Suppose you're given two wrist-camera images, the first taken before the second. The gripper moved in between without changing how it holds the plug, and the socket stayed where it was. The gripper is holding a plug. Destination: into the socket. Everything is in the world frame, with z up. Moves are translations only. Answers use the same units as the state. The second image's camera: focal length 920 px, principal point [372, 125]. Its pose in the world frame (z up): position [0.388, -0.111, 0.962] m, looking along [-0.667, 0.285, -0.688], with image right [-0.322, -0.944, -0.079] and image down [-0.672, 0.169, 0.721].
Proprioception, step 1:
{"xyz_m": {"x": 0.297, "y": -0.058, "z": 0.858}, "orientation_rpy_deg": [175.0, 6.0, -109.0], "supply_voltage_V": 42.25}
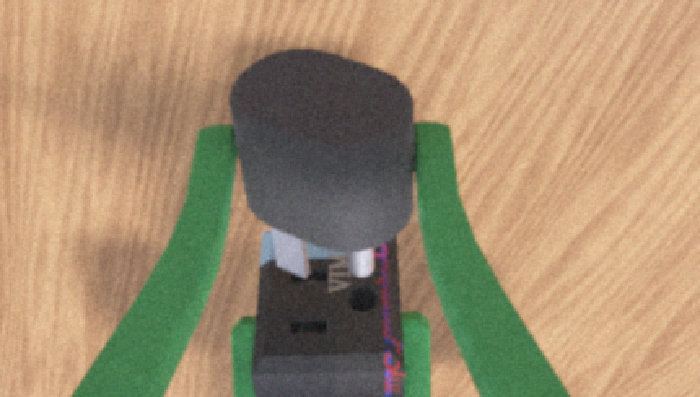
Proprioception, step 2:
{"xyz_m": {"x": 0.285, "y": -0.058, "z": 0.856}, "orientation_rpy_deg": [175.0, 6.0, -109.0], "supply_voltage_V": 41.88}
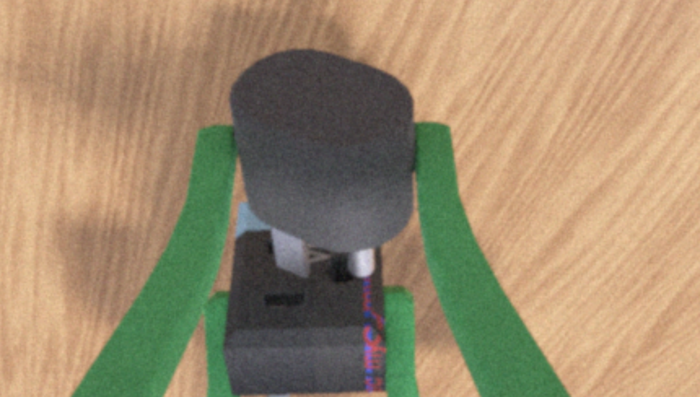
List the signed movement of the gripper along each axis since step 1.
{"x": -0.012, "y": 0.000, "z": -0.002}
